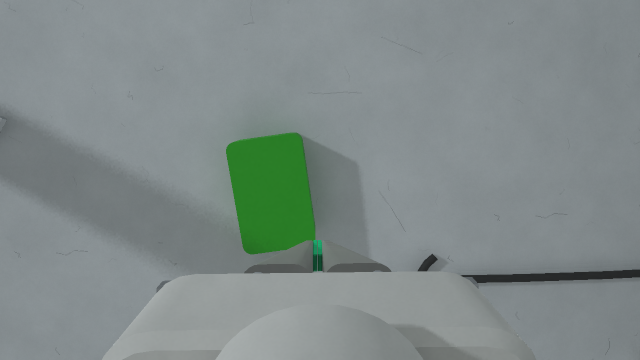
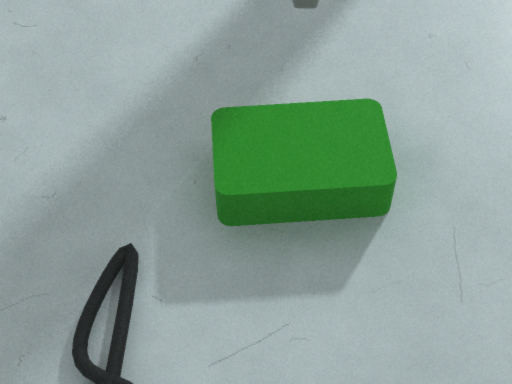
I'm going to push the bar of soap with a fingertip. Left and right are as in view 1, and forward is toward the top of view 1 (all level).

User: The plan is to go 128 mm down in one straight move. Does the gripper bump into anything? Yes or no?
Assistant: Yes
